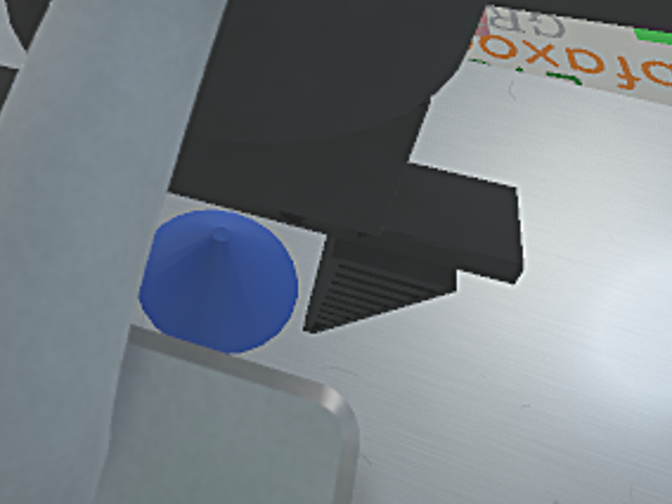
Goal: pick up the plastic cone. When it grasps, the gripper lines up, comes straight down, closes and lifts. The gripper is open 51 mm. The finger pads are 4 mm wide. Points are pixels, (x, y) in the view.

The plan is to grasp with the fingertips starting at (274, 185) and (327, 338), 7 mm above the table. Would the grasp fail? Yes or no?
Yes
